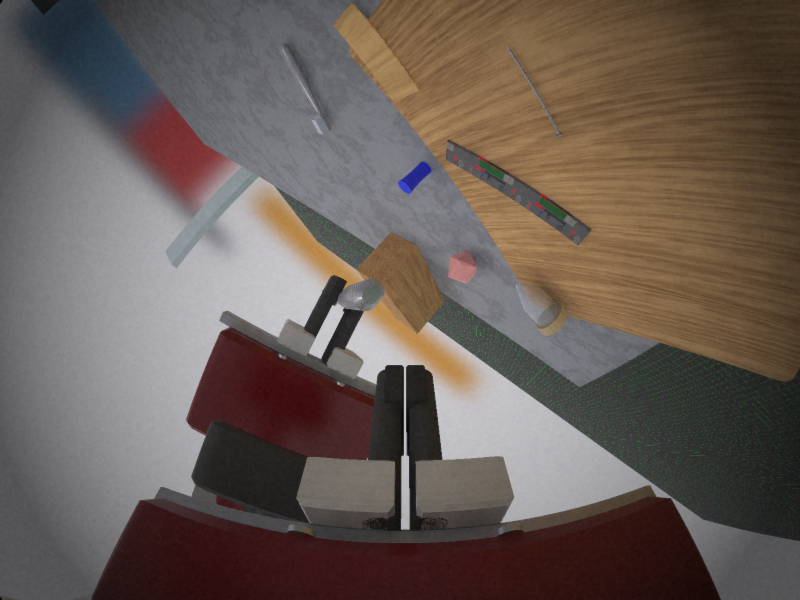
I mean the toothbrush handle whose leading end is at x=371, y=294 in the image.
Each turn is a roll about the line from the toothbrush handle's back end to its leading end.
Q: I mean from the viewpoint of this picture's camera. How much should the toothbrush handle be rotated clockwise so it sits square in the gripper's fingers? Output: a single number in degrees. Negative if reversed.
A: -14
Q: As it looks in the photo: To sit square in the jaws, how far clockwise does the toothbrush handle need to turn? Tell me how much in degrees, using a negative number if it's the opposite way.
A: -14
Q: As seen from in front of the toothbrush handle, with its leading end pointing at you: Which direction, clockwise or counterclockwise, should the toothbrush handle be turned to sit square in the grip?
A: counterclockwise
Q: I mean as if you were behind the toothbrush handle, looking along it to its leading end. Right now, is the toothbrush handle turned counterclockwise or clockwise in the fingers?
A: counterclockwise
